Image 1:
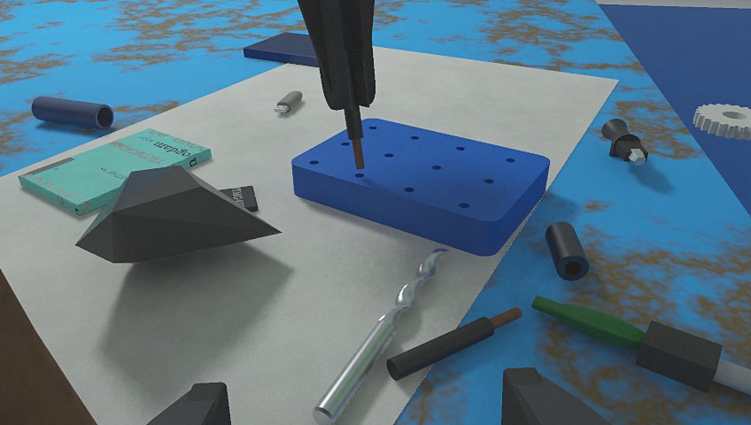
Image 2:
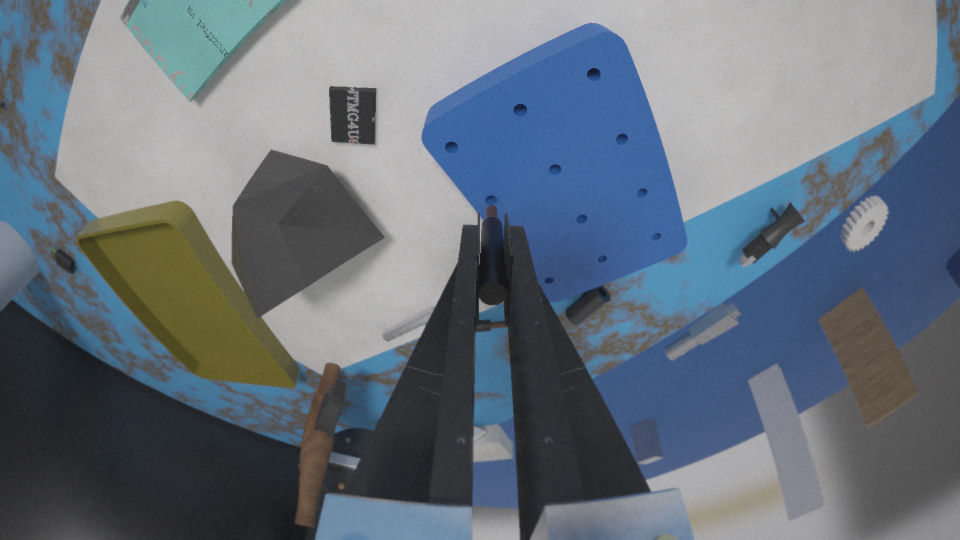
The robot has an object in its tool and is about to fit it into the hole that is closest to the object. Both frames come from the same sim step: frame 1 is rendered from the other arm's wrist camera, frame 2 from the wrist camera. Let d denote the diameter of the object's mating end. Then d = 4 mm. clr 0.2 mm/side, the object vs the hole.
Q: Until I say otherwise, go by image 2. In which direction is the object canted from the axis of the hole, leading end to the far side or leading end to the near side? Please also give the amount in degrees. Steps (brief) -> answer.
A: Leading end at (491, 209)
50 mm back along its center line: (492, 287)
If it were straight, that would be at (497, 320)
The difference has a component of 28.5 px to the near side
At about 2.32 px/mm, that's 28.5 / 2.32 = 12.3 mm
Its tail end leans asin(12.3 / 50) = 14° that way, so its leading end points to the far side
So: 14° to the far side
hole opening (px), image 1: (359, 175)
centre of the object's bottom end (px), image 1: (360, 168)
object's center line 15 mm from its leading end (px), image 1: (355, 136)
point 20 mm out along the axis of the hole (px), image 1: (358, 135)
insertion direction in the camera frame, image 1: [0.01, 0.86, 0.51]
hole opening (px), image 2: (491, 200)
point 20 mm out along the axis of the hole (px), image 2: (493, 235)
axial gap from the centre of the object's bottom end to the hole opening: 4.2 mm
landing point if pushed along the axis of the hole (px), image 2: (491, 202)
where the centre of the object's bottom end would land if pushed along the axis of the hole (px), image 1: (360, 176)
